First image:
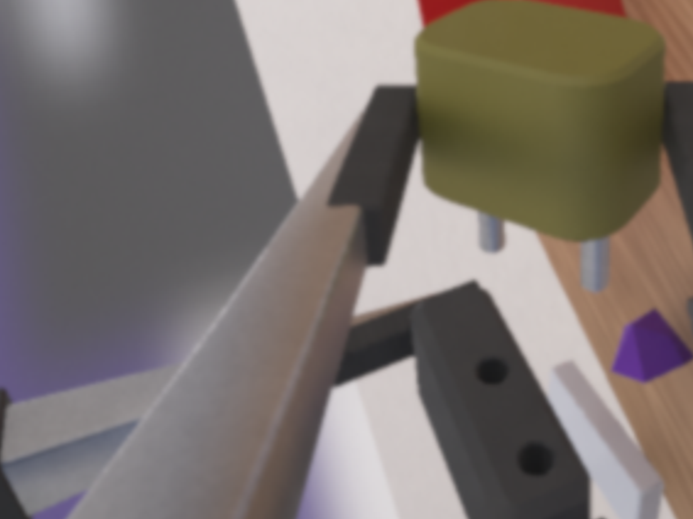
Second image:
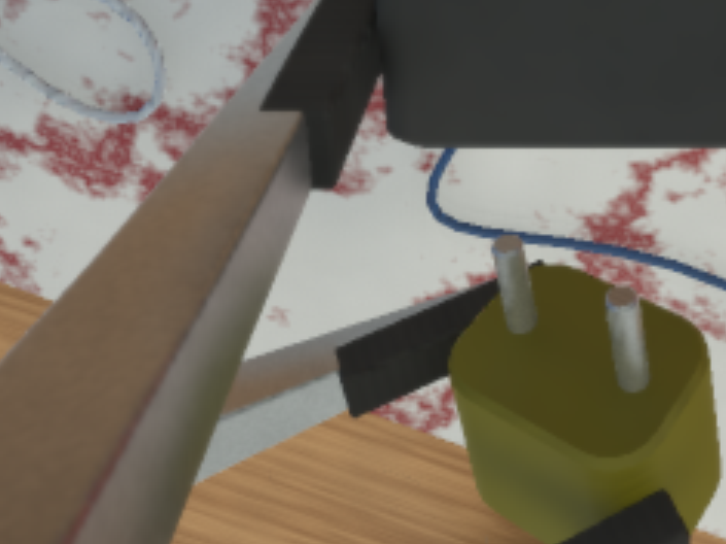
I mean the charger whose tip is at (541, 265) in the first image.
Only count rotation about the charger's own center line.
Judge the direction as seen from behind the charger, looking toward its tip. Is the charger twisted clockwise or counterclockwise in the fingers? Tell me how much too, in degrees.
Clockwise, 31°
